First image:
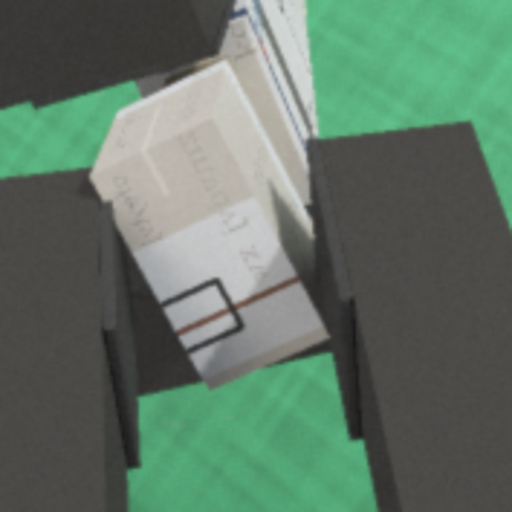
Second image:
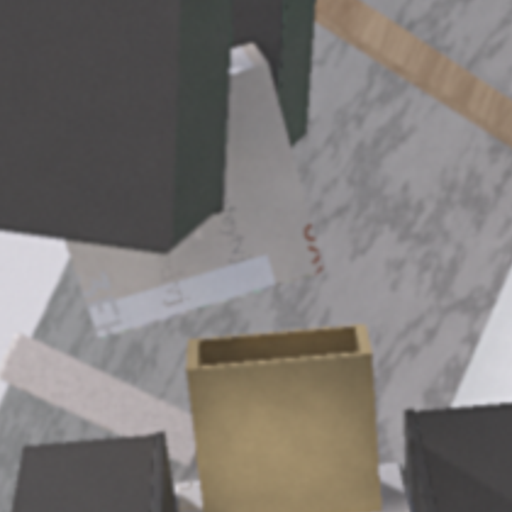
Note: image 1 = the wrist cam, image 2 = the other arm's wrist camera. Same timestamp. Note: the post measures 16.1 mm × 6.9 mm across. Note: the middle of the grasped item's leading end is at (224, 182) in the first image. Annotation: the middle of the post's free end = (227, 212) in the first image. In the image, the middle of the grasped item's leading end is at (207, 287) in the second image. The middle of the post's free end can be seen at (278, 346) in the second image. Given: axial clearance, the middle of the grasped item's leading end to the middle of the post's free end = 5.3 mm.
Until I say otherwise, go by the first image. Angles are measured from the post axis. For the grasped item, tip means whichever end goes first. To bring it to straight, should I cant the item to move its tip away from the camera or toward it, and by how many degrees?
Tip toward the camera, 10°

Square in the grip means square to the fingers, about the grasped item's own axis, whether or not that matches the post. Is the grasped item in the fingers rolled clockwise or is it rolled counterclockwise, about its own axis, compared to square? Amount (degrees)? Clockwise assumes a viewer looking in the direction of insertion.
21° counterclockwise

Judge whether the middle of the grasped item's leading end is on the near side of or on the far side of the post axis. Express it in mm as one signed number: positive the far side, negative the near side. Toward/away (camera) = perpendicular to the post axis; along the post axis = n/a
-6.0

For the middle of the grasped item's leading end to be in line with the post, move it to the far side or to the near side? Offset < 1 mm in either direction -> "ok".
far side

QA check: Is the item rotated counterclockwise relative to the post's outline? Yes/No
Yes

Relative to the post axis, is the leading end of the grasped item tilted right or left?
right

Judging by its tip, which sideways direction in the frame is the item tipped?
Right
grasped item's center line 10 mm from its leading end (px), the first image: (217, 221)
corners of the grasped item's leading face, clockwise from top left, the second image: (98, 300), (306, 238), (324, 272), (99, 340)
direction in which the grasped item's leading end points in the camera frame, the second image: [0.25, 0.87, 0.42]
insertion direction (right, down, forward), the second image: [0.07, 0.90, 0.43]
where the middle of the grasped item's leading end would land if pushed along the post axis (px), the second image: (213, 342)
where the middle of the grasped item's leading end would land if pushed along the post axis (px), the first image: (224, 154)

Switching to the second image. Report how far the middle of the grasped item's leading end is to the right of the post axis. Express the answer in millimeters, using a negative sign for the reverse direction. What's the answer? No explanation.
-5.6

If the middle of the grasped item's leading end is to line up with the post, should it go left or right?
right
